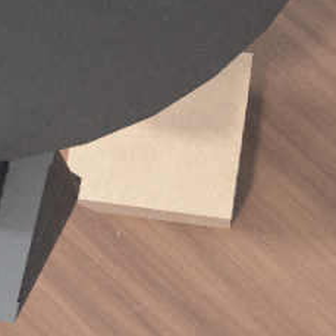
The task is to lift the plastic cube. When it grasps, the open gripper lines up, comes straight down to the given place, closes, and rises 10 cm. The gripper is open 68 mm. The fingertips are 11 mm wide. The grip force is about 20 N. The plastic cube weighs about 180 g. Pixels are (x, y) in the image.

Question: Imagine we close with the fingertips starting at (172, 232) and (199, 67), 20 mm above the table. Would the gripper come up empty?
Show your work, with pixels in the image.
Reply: Way in: clear.
The fingers overlap it by 39 mm from their tips.
Width at the pads: 58 mm
Once gripped, the pads press on it head-on.
Weight: about 180 g
Center of mass: (166, 140), 7 mm horizontally from the middle of where it's gripped
The pads can hold that.
Answer: No.
